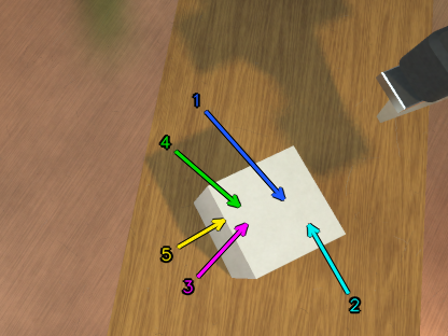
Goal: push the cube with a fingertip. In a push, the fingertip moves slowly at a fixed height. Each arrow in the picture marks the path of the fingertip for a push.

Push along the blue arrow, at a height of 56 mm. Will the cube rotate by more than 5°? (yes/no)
yes
